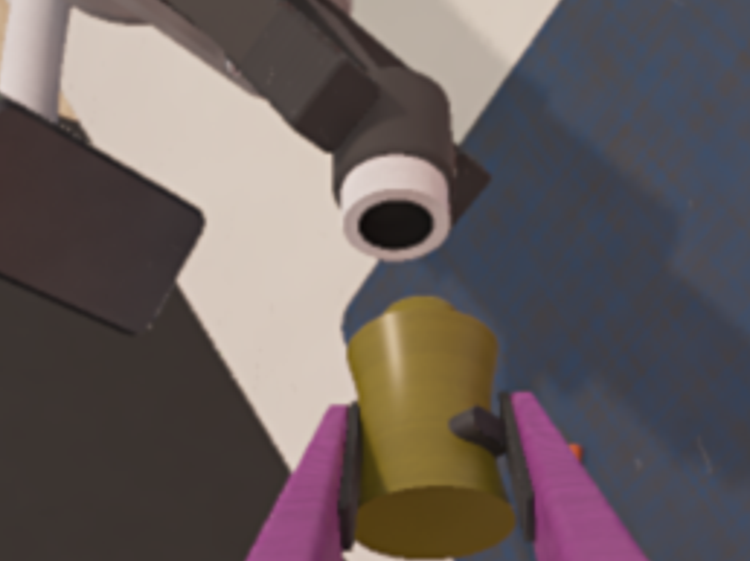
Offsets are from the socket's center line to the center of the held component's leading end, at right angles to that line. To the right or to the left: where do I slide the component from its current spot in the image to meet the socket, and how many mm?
To the left, 2.7 mm
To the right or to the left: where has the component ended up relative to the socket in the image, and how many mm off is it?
To the right, 2.7 mm
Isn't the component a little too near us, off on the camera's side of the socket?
Yes
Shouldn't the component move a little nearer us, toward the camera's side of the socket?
No
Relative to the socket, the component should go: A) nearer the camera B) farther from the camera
B
